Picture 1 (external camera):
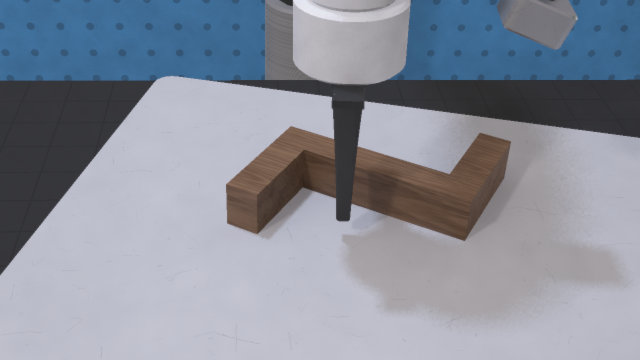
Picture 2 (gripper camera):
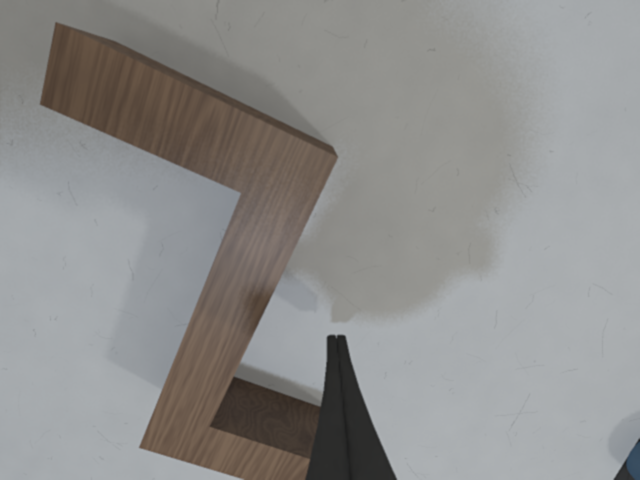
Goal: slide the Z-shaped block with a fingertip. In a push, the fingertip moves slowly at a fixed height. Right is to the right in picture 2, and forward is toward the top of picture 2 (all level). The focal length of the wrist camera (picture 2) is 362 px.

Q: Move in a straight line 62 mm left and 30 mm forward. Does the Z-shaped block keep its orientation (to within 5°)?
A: Yes

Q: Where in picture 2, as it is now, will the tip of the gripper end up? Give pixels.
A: (194, 285)

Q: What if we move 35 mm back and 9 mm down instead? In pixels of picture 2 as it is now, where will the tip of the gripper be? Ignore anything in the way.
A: (333, 386)

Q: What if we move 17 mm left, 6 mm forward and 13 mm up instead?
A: (297, 349)
